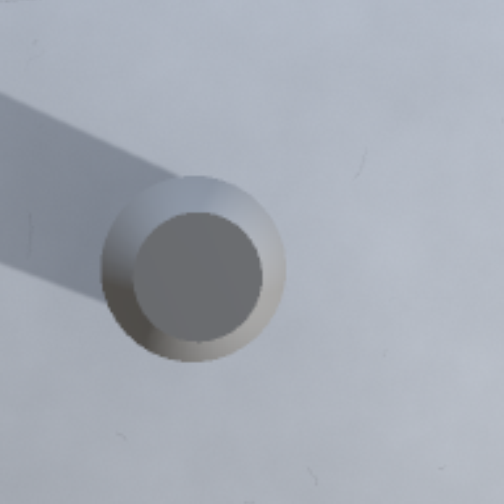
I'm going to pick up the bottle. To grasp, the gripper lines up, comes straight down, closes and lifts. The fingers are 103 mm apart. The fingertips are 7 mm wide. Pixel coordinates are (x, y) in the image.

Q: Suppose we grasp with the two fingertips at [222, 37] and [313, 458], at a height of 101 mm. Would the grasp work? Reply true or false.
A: false
